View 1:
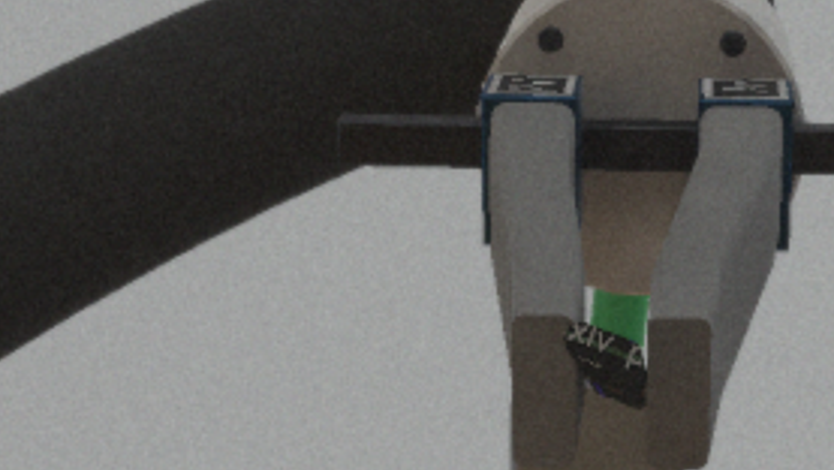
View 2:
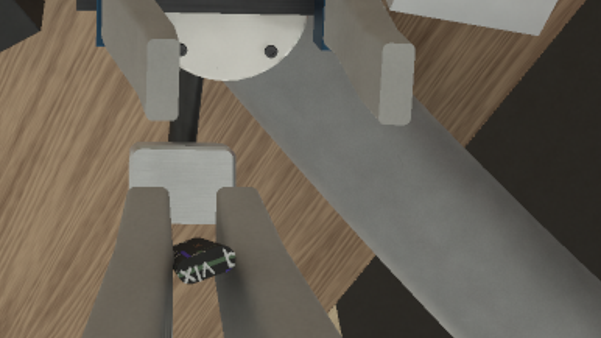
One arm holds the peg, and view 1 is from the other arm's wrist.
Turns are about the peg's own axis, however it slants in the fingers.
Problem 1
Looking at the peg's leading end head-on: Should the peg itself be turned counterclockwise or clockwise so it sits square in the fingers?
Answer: counterclockwise
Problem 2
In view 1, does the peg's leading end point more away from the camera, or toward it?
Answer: toward
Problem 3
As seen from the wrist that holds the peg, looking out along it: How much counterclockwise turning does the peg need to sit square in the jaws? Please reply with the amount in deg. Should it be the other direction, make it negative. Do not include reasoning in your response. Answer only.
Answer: -20
